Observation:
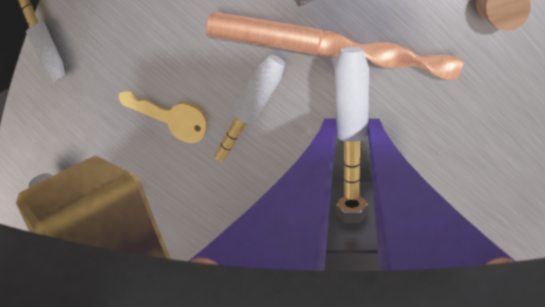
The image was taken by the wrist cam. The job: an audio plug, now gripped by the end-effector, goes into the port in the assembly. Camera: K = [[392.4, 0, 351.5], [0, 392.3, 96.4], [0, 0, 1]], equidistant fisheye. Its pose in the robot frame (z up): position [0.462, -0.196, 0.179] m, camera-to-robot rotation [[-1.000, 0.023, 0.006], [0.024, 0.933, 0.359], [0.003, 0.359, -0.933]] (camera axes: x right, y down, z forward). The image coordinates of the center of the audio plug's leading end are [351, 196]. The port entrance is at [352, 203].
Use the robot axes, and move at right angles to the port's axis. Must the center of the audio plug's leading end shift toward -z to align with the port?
Yes

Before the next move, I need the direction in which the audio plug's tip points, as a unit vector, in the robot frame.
[0.02, 1.00, 0.00]

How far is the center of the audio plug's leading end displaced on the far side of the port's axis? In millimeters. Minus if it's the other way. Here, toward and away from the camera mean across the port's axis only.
-4.5

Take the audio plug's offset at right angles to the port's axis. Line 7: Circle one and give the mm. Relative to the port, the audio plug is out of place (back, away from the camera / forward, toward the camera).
Forward, toward the camera, 4.5 mm

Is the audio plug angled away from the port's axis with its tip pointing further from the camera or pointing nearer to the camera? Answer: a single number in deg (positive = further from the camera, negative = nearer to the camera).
0

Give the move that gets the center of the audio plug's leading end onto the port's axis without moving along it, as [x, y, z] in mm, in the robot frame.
[-0.1, 0.0, -4.5]

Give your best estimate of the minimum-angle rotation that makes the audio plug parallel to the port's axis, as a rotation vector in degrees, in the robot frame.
[0, 0, 0]
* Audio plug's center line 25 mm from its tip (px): [351, 145]
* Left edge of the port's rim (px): [344, 203]
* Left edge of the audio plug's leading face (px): [346, 196]
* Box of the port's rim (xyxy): [344, 199, 359, 208]
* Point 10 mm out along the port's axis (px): [352, 185]
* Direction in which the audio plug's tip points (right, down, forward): [0.00, 0.93, 0.36]
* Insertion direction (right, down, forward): [0.00, 0.93, 0.36]
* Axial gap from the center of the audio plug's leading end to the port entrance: 7.0 mm
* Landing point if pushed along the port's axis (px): [351, 209]
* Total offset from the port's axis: 4.5 mm
